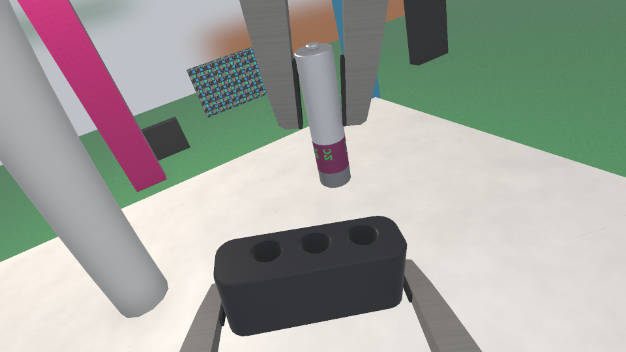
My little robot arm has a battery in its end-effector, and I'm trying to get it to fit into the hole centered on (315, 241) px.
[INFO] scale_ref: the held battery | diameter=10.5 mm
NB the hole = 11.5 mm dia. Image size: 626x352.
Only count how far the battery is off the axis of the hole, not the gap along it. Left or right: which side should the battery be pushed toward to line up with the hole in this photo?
left
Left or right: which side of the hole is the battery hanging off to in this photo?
right
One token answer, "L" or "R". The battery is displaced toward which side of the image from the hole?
R
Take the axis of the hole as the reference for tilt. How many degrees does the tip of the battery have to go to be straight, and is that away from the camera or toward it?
3°, toward the camera
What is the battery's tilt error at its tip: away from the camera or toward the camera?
The tip is off by 3° away from the camera.
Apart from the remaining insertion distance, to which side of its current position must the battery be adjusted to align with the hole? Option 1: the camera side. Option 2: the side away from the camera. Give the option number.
1
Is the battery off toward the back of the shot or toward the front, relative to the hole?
Toward the back
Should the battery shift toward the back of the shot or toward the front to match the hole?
Toward the front
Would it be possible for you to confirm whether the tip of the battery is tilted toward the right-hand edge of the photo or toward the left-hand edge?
It is tilted toward the right-hand edge.
